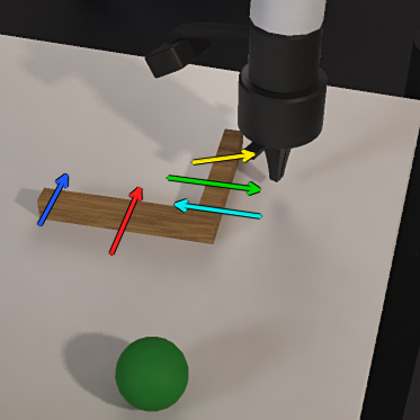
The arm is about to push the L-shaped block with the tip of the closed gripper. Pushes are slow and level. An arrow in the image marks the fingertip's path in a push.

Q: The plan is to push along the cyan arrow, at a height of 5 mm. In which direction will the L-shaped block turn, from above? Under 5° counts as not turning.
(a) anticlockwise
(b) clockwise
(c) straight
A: c
